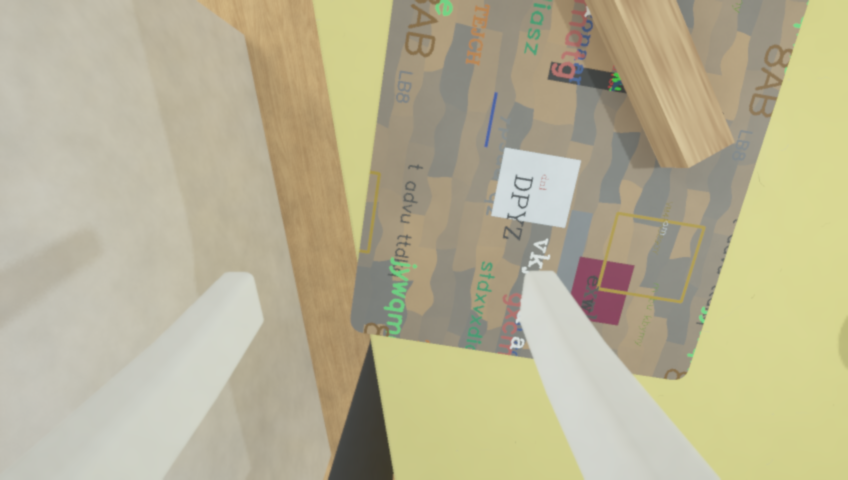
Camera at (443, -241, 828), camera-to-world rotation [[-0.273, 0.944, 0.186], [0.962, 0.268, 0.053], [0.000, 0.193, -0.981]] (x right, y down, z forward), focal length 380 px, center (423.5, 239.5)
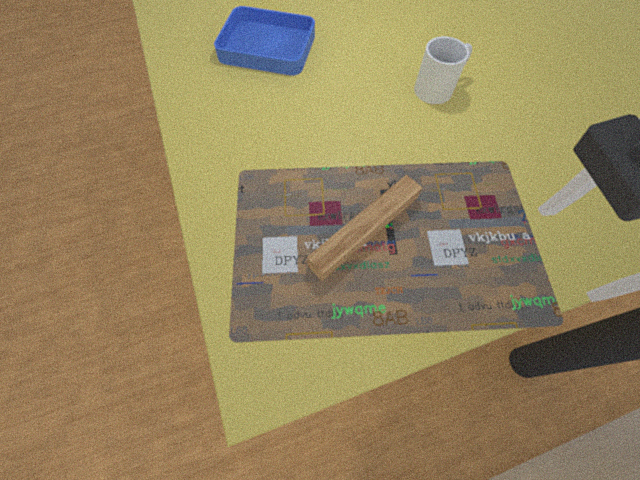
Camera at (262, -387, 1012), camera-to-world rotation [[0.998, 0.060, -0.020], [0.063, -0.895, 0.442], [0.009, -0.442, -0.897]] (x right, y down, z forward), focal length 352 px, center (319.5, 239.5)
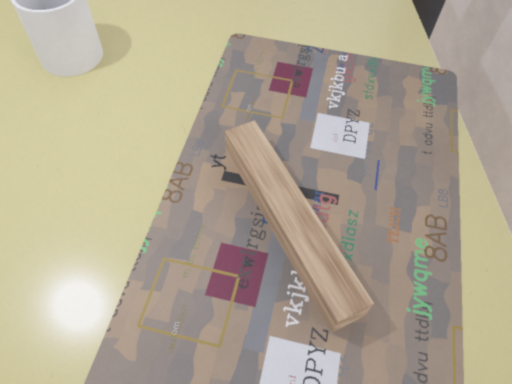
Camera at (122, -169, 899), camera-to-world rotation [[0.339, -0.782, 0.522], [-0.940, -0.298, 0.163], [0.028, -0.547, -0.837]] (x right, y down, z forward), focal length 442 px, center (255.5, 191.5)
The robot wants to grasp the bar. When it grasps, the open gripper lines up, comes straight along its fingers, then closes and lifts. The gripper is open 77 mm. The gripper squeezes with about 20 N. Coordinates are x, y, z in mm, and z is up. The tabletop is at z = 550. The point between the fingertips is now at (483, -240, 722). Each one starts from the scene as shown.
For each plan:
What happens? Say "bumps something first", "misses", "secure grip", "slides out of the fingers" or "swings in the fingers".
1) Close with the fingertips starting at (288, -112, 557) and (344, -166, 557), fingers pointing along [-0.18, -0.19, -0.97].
secure grip
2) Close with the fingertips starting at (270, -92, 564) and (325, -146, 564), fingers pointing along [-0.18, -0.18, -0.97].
bumps something first
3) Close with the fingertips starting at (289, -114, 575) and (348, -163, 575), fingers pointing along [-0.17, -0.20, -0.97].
secure grip
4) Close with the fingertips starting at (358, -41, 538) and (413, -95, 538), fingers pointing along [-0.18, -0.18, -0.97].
bumps something first
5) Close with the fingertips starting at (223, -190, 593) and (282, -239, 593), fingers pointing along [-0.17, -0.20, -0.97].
misses
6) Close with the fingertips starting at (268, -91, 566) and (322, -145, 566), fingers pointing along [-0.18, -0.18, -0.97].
bumps something first
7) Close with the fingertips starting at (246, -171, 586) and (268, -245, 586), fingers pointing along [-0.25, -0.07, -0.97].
misses
